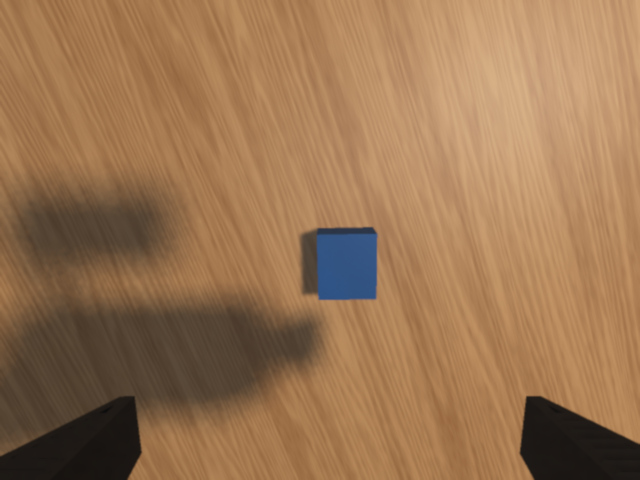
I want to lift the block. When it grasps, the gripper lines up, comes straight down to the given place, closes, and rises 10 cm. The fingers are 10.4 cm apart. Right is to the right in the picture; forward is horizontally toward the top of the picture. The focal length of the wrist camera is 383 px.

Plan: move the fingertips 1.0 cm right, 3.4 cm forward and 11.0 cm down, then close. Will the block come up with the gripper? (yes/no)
yes

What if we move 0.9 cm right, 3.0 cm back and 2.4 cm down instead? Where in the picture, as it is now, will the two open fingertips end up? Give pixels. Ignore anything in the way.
(204, 453) and (502, 453)

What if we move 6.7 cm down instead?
(211, 321) and (446, 320)

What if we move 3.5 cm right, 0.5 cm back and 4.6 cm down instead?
(283, 356) and (551, 356)
